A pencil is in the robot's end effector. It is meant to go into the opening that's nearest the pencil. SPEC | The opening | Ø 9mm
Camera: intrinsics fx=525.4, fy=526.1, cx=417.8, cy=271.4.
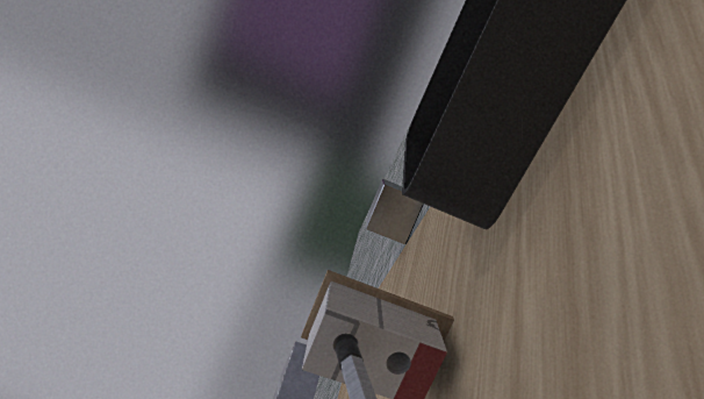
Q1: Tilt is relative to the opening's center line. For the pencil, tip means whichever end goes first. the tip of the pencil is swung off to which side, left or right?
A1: left
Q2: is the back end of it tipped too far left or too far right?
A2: right
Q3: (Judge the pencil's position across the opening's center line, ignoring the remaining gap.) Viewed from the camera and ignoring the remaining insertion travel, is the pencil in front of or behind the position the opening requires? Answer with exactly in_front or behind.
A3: in_front
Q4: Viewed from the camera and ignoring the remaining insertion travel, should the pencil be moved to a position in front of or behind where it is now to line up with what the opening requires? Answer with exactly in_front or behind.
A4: behind
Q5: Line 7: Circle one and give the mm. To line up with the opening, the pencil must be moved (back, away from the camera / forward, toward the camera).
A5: Back, away from the camera, 0.7 mm
